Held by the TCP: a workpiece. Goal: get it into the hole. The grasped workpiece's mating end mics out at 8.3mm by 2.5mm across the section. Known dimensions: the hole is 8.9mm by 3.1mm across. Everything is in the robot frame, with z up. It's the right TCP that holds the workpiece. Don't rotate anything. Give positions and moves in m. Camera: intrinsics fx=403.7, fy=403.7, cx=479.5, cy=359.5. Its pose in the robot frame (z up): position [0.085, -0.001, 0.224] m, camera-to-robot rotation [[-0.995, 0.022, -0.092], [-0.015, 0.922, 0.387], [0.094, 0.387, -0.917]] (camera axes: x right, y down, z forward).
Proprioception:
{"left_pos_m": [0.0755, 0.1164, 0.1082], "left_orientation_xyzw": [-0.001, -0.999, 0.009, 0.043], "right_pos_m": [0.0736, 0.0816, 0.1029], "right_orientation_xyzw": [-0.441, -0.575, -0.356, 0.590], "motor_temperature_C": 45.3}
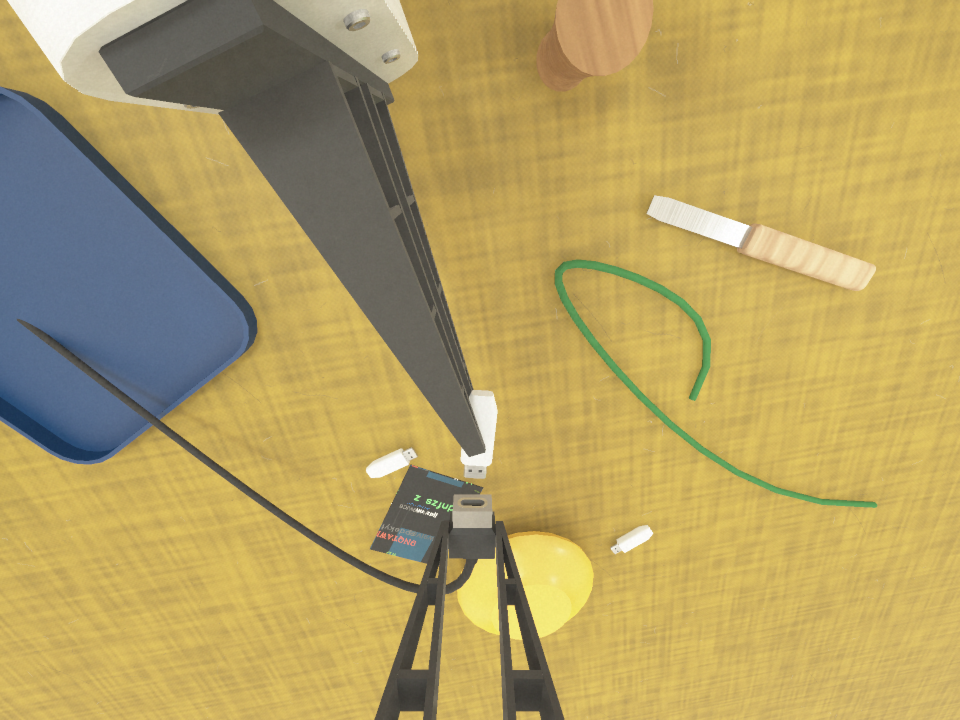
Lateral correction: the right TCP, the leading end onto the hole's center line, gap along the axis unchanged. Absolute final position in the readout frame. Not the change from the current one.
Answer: [0.0745, 0.0817, 0.1065]
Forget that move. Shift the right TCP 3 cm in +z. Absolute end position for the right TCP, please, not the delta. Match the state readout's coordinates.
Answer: [0.0736, 0.0816, 0.1329]
